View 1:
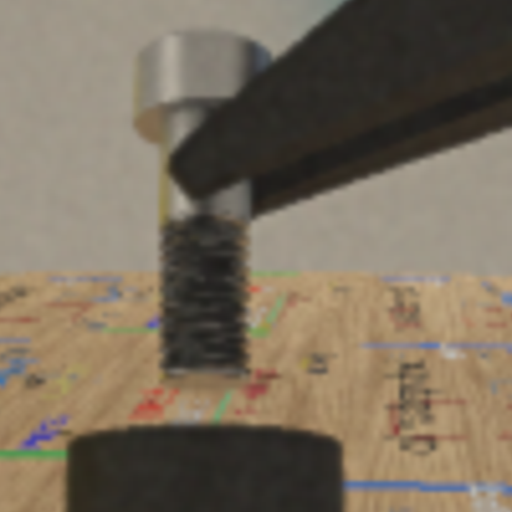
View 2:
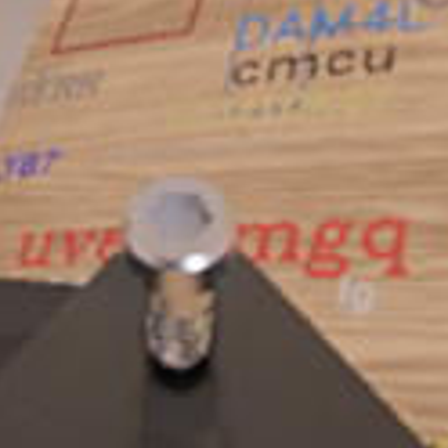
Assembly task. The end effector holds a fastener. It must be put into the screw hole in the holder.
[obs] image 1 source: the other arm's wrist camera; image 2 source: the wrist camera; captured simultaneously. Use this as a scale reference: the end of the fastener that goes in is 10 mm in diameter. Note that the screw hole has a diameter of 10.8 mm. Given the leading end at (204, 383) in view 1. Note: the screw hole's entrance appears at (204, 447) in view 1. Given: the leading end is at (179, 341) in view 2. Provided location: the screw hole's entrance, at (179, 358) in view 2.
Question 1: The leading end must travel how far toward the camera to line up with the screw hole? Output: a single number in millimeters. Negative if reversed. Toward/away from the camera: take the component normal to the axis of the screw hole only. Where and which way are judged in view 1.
0.0
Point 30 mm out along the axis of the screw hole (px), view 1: (204, 174)
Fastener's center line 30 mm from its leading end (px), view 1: (204, 117)
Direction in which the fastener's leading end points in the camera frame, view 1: [0.00, 1.00, -0.08]
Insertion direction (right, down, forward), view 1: [0.00, 1.00, -0.08]
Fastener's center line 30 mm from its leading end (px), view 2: (179, 246)
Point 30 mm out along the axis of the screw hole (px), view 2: (179, 271)
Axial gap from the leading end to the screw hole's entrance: 6.7 mm
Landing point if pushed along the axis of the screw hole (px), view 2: (179, 358)
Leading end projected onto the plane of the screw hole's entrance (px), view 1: (204, 447)
